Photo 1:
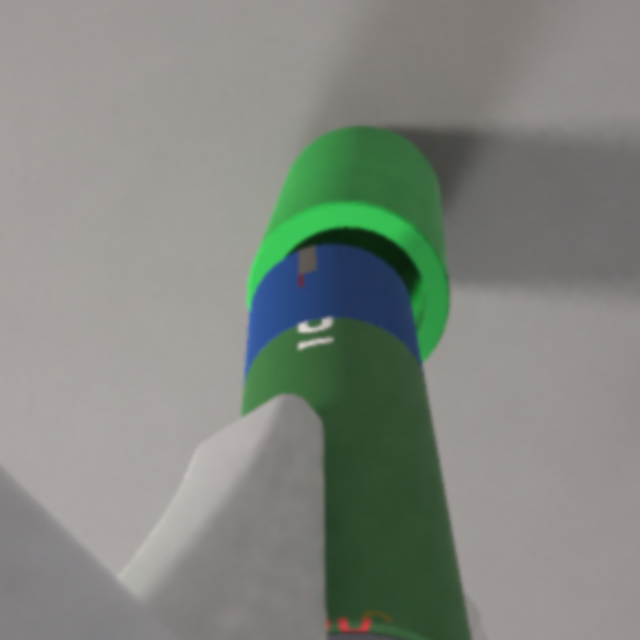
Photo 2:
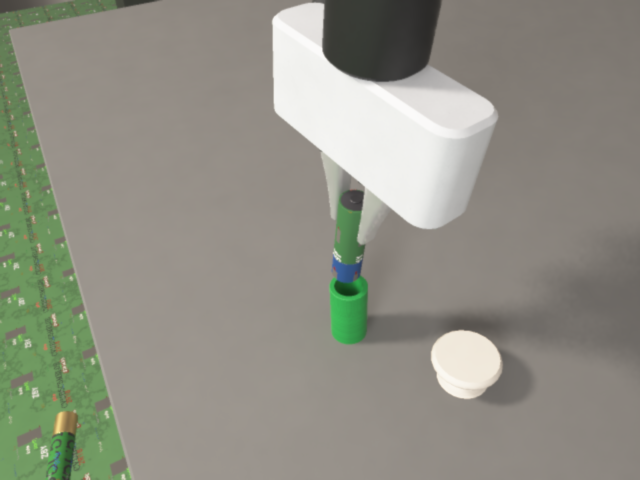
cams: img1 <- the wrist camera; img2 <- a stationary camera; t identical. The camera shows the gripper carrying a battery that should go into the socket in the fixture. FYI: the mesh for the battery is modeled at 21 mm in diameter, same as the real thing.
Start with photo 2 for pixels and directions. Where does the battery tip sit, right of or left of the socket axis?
left

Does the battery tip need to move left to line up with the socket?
no
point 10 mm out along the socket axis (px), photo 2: [348, 276]
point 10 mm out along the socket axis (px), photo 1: [344, 326]
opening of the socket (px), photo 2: [348, 285]

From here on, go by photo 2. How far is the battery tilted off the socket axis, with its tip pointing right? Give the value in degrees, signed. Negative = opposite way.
-5

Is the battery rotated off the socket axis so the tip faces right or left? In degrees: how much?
left, 5°
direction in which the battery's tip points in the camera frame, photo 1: [-0.01, -0.52, 0.85]
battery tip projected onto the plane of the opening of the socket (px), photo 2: [346, 283]

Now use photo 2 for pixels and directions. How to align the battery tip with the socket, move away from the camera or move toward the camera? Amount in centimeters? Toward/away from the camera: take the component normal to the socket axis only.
toward, 0.19 cm
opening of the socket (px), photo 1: [347, 301]
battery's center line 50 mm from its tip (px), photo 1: [342, 562]
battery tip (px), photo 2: [346, 271]
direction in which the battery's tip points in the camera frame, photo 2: [-0.05, 0.68, 0.73]
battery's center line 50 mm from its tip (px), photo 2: [352, 222]
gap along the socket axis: 1.26 cm

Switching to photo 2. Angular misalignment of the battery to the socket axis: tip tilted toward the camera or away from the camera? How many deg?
away, 6°
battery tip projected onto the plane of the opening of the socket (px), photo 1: [336, 286]
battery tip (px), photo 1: [330, 318]
